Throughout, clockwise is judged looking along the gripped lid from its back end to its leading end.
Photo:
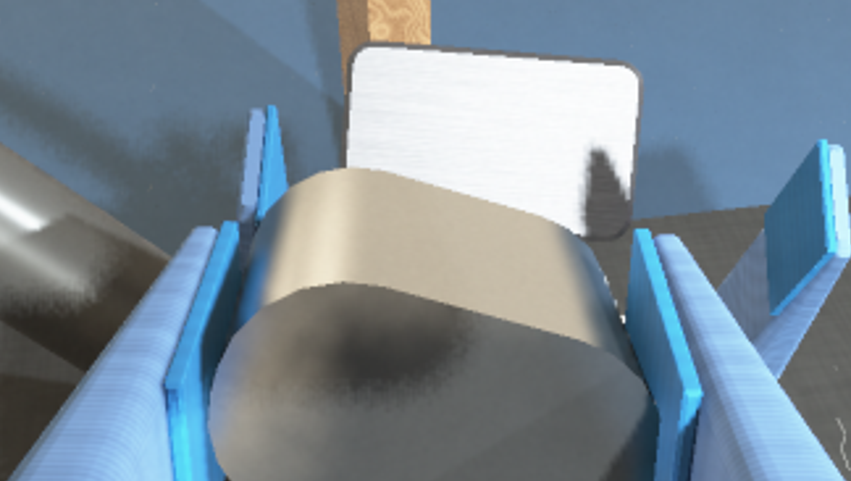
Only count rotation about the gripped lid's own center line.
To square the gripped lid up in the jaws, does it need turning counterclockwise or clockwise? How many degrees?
17 degrees counterclockwise
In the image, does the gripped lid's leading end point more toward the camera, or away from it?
Away
